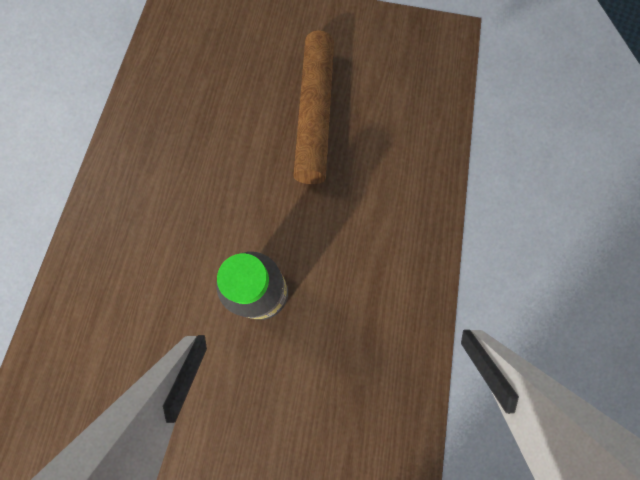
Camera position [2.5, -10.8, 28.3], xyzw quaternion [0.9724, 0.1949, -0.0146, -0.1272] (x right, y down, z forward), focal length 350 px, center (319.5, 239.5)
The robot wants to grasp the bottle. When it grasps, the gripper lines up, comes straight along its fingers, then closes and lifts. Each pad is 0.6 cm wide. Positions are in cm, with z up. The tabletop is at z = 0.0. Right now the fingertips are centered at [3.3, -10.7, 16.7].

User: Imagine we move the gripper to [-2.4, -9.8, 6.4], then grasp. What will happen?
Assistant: It's held firmly, and lifts cleanly.

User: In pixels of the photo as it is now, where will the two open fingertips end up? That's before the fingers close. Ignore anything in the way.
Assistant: [180, 286] and [312, 284]

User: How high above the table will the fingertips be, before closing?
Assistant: 6.4 cm
